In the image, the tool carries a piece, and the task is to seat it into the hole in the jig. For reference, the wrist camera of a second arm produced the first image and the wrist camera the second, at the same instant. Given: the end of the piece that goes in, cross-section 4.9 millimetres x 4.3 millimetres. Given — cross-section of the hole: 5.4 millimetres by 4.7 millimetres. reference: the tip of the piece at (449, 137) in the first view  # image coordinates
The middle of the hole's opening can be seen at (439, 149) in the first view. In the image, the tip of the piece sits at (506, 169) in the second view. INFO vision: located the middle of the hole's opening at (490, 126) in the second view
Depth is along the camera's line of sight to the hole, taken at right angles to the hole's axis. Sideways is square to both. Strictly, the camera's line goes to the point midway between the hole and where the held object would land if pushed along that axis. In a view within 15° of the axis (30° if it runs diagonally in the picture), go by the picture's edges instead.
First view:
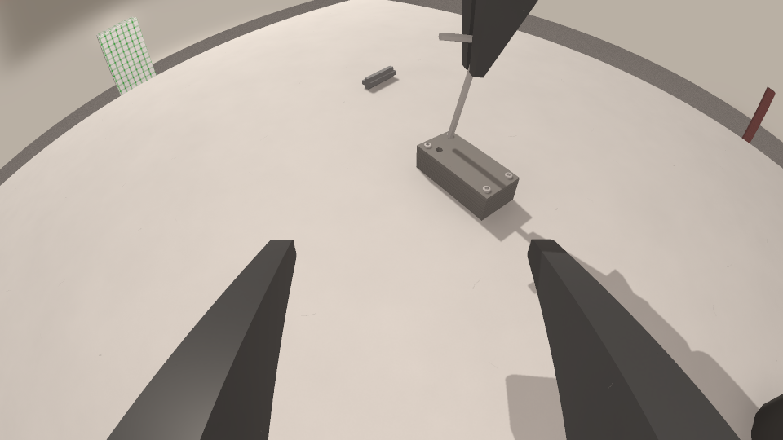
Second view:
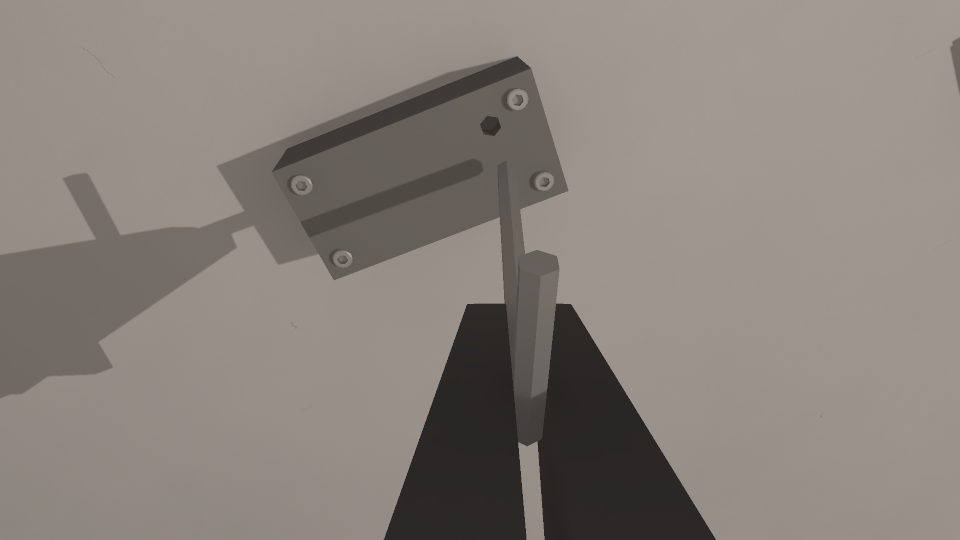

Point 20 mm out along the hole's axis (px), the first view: (441, 126)
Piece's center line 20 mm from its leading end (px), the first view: (457, 114)
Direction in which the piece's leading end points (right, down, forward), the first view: [-0.14, 0.61, 0.78]
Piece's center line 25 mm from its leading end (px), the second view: (510, 222)
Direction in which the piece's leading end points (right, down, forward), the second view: [0.00, -0.60, 0.80]
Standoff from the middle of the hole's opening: 7.2 mm
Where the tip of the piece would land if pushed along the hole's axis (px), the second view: (502, 160)
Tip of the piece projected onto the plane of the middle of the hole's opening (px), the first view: (448, 145)
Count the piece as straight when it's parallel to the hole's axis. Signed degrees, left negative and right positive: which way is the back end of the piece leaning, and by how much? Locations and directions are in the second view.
-9.2°
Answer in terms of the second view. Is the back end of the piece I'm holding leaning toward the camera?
No.
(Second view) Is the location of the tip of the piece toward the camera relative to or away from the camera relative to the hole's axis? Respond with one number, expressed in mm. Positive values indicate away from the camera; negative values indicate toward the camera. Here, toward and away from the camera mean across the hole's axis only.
9.3
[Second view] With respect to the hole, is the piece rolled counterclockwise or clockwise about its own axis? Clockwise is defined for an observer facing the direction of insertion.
Clockwise
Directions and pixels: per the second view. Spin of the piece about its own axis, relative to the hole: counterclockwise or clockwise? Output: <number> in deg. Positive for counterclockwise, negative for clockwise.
-19.6
